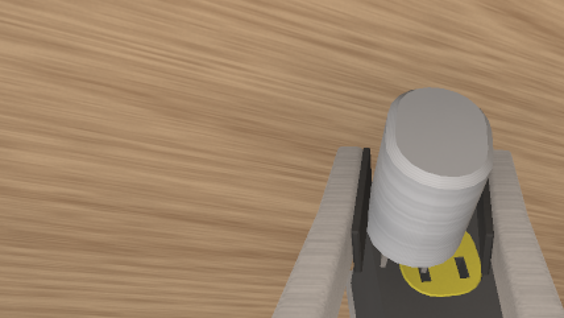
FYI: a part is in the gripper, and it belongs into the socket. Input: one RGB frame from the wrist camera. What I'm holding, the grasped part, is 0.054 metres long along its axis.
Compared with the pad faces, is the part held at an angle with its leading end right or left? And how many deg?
11° left

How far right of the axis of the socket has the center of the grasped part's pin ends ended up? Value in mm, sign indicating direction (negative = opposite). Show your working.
Leading end at [404, 248], socket at [439, 255]
Gap along the axis ≈ 1.6 mm
Pushed straight in, it lands at [403, 251]
Its miss has a component of 35.6 px left
Scale that way ≈ 3.11 px/mm
Offset = 35.6 / 3.11 = 11.4 mm
So: -11.4

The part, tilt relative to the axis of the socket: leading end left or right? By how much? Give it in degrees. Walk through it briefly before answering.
Leading end at [404, 248]
50 mm back along its center line: [439, 138]
If it were straight, that would be at [433, 135]
The difference has a component of 5.9 px right
At about 3.8 px/mm, that's 5.9 / 3.8 = 1.6 mm
Its tail end leans asin(1.6 / 50) = 2° that way, so its leading end points left
So: 2° left

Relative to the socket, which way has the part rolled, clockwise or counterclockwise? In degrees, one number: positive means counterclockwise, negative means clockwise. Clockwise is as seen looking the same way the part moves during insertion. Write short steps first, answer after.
Across its leading end, its midline runs from [382, 245] to [426, 251]
Matched to the socket, that would run from [382, 249] to [425, 247]
So it's rolled about 14° clockwise
So: -14

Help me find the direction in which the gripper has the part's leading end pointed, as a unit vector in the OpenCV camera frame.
[-0.21, 0.70, 0.69]

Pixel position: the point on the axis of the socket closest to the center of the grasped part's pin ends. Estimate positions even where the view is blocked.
[440, 252]
